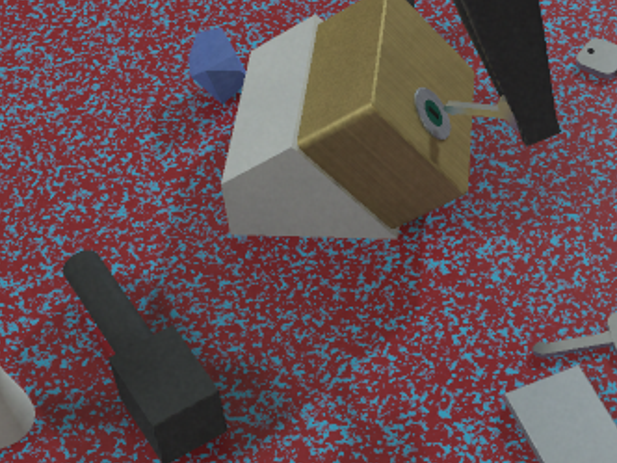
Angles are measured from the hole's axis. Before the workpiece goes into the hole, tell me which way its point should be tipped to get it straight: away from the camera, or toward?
Toward
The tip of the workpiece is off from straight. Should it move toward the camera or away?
toward
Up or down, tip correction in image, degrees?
Down 24.5°
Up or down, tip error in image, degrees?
Up 24.5°
